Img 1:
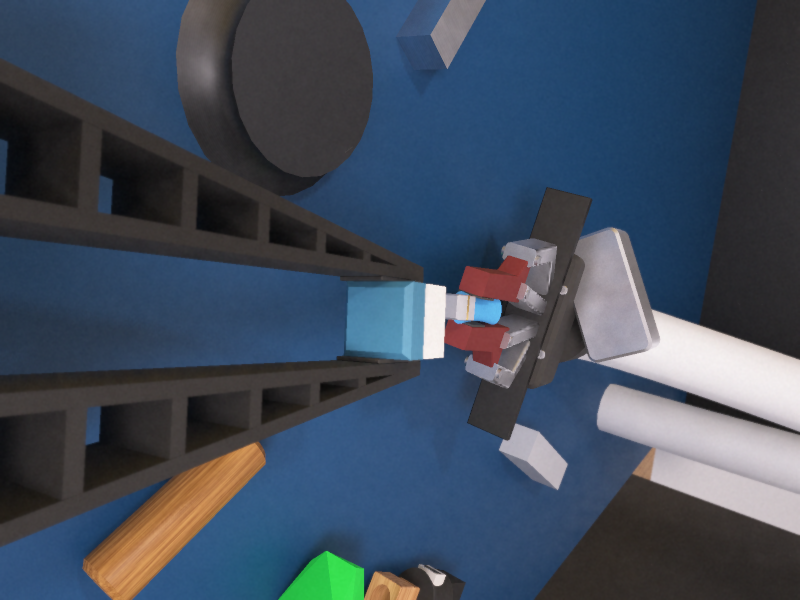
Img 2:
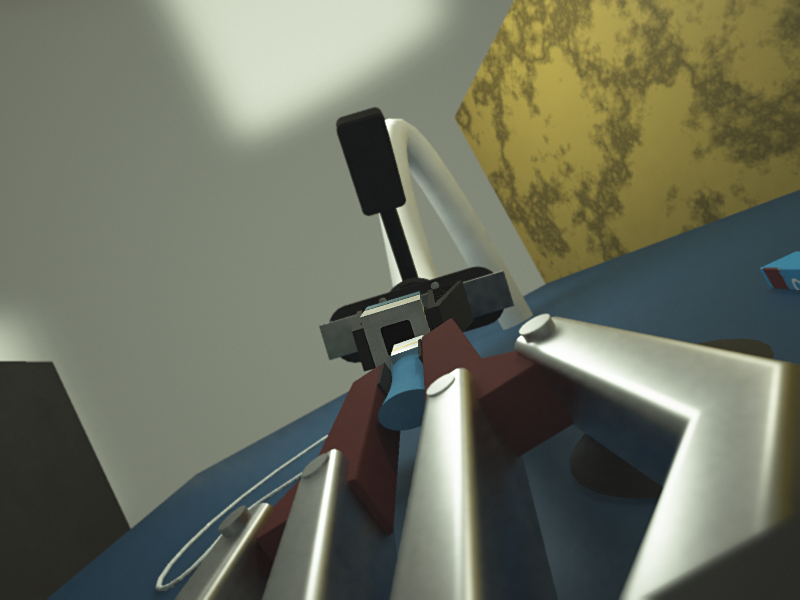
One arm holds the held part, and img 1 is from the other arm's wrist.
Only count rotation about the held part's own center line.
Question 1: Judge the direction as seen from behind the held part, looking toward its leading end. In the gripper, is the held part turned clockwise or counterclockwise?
Clockwise

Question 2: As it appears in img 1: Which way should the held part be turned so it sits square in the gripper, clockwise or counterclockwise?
Clockwise

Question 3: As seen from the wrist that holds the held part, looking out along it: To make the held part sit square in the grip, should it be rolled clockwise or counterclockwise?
Counterclockwise
